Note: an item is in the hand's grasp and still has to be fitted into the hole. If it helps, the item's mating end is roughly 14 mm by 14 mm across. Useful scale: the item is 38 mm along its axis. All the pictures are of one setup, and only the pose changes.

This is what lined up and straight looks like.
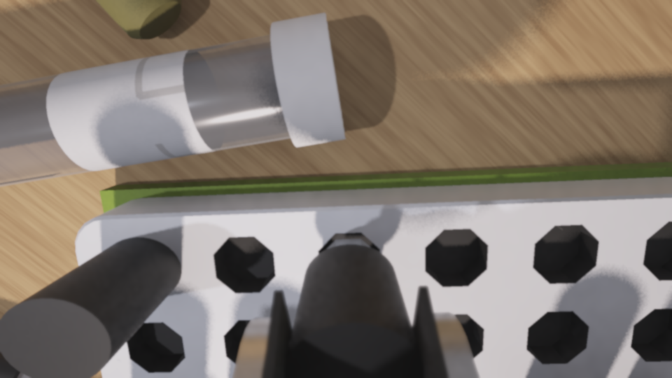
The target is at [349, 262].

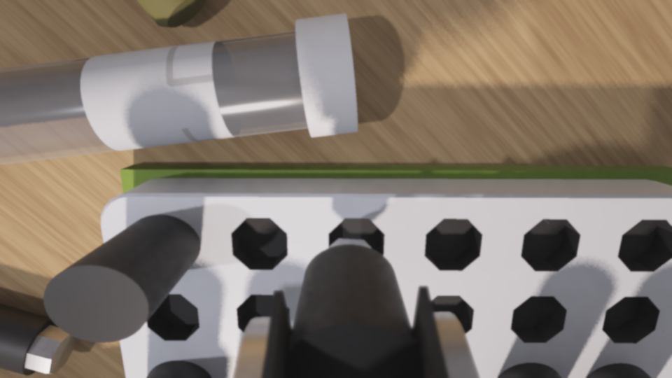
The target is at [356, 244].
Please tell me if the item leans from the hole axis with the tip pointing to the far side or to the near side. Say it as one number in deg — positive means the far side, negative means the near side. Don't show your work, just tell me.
+2
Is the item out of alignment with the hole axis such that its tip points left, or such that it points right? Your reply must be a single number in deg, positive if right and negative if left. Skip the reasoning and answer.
+1
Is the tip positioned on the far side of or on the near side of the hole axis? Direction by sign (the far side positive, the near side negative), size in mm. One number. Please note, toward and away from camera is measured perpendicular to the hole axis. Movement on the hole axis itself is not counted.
+0.2
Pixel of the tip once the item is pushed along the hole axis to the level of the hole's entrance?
[347, 246]

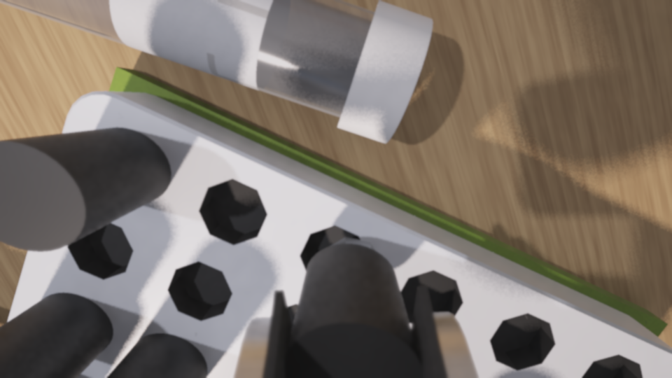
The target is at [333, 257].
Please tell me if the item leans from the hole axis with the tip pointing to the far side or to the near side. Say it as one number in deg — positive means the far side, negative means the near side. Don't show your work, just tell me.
0
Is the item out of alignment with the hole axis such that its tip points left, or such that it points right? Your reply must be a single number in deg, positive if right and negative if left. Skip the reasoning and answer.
0
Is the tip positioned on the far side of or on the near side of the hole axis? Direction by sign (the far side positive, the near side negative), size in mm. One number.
+1.9
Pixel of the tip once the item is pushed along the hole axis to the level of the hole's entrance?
[350, 265]

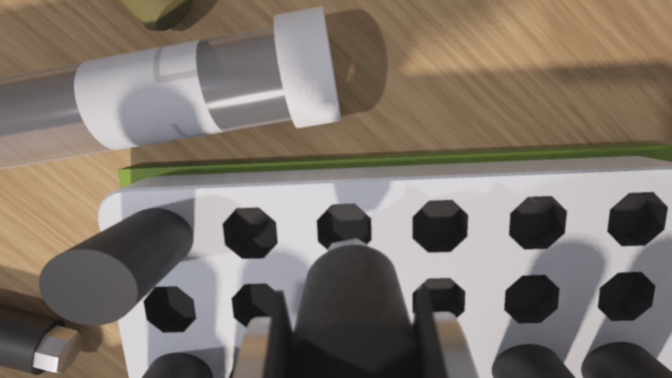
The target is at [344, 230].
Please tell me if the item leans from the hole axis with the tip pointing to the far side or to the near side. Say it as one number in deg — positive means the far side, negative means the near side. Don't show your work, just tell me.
+1
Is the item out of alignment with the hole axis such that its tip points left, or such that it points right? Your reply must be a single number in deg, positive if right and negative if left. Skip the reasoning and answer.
+1
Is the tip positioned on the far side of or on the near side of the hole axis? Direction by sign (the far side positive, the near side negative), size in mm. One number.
+4.3
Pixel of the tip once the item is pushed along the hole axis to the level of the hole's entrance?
[349, 245]

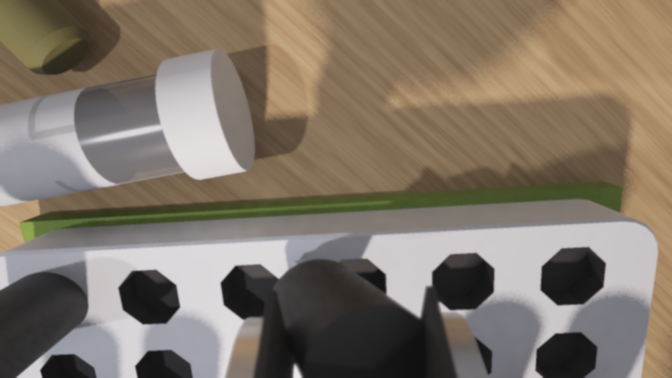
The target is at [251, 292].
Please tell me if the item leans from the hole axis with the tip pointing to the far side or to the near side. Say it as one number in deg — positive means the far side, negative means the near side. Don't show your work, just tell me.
+16
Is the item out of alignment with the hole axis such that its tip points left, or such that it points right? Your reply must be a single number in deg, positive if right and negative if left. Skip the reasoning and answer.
-15
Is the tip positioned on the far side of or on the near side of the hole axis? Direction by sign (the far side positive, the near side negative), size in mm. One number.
-7.6
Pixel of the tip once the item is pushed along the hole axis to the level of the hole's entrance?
[308, 281]

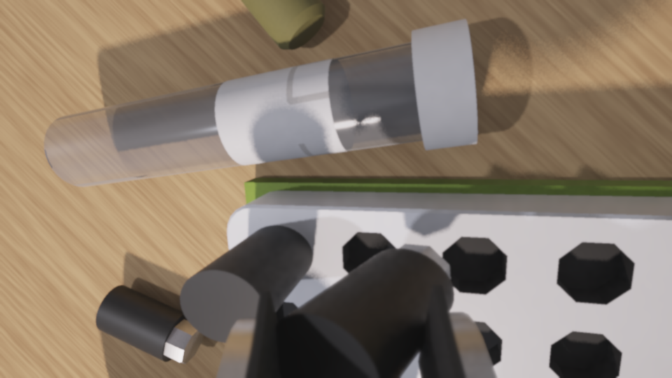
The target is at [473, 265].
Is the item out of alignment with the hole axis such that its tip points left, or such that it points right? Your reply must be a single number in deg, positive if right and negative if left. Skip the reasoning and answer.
+19
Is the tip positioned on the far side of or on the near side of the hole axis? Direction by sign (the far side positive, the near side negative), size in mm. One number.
-2.7
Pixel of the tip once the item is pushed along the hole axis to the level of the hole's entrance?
[423, 254]

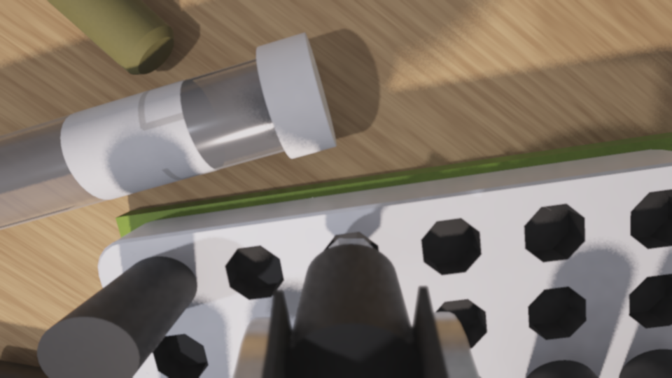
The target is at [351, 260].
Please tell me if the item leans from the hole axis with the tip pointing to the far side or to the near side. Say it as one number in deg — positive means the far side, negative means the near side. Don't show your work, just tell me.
-1
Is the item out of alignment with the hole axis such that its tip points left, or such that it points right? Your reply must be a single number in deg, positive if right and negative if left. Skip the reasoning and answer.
+1
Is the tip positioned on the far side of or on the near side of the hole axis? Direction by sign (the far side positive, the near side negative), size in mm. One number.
-2.2
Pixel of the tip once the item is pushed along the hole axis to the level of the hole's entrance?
[350, 252]
